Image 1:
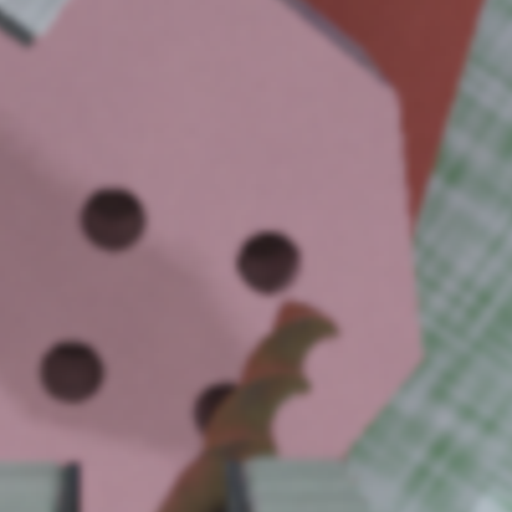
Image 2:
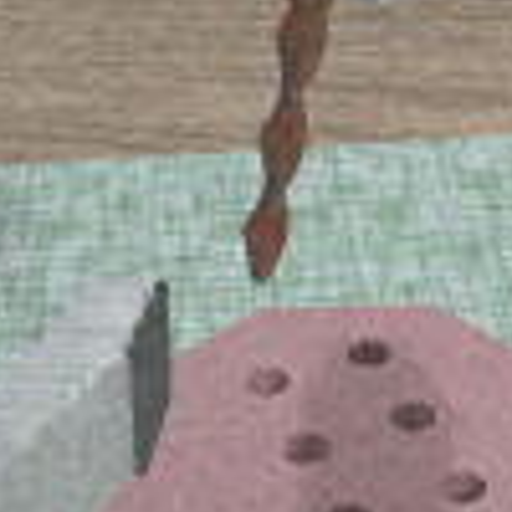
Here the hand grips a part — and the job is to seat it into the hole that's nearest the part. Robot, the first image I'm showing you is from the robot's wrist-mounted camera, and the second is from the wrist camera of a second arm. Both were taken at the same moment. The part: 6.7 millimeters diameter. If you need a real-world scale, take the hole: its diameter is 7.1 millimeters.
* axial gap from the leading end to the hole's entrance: 18.1 mm
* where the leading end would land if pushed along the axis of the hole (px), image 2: (266, 366)
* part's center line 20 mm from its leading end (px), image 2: (277, 163)
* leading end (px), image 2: (257, 269)
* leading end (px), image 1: (309, 320)
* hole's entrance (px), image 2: (266, 381)
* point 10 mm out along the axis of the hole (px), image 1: (274, 282)
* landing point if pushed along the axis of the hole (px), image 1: (299, 283)
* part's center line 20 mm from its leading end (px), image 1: (273, 385)
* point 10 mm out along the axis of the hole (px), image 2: (261, 328)

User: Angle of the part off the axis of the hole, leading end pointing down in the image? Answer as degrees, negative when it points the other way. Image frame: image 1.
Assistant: -5
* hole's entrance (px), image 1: (269, 263)

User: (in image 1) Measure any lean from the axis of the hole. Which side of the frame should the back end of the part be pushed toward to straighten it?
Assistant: Right

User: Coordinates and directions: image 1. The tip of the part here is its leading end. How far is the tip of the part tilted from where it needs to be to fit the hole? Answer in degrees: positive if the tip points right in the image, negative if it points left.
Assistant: +13°

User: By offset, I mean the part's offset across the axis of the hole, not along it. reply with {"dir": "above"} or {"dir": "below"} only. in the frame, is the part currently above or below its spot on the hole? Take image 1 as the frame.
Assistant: {"dir": "below"}

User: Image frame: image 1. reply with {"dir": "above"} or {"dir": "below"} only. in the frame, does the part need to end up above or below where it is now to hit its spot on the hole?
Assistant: {"dir": "above"}

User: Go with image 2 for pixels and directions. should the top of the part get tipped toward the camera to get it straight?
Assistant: no

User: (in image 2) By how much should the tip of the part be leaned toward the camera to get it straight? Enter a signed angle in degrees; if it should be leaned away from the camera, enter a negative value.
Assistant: 8°
